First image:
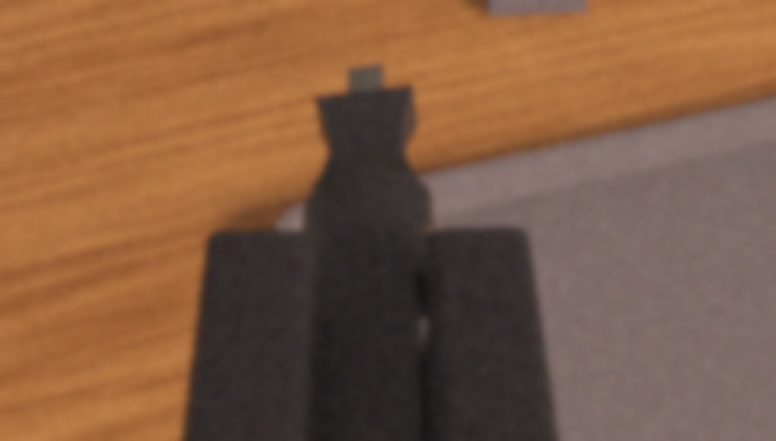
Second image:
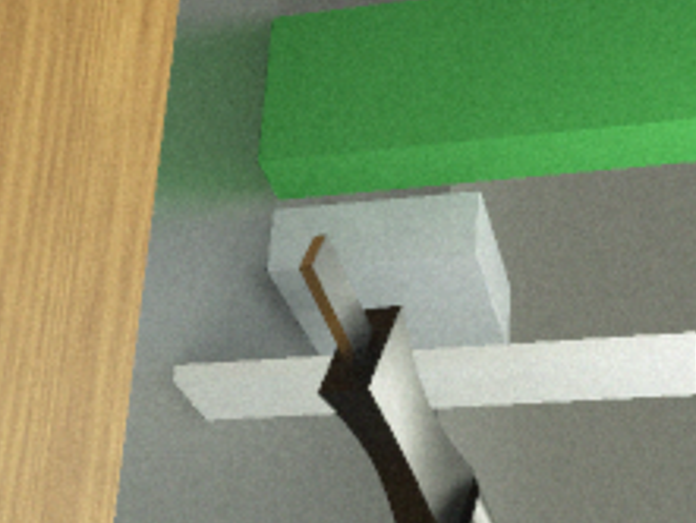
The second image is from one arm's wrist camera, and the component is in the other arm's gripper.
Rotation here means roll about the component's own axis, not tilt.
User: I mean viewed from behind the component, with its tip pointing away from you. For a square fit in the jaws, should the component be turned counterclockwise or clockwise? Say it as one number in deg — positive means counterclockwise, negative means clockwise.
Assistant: -7.2
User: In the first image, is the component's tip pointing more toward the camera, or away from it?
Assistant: Away
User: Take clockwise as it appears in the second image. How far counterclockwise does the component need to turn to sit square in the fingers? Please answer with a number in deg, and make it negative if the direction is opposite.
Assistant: 7.2
